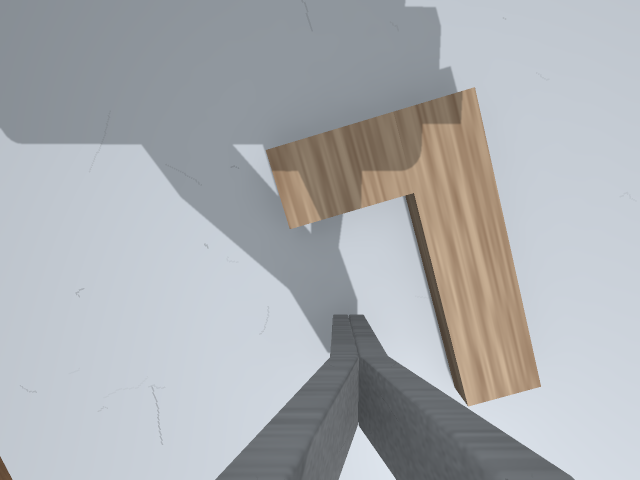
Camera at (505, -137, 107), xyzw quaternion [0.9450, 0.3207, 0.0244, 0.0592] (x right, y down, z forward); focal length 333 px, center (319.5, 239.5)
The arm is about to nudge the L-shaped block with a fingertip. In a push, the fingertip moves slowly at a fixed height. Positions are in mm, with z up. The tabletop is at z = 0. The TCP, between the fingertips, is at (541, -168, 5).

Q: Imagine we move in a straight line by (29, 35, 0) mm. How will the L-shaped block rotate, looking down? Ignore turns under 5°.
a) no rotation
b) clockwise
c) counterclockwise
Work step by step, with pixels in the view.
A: The push goes from (348, 342) to (486, 310).
In the view, it goes mostly right.
The center of mass is at (428, 231).
The push's line passes below the center of mass.
Pushing right, below the center of mass, turns it counterclockwise.
Answer: c

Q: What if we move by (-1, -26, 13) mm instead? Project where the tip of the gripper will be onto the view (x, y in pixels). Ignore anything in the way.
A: (294, 426)

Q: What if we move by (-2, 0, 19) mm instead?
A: (348, 368)
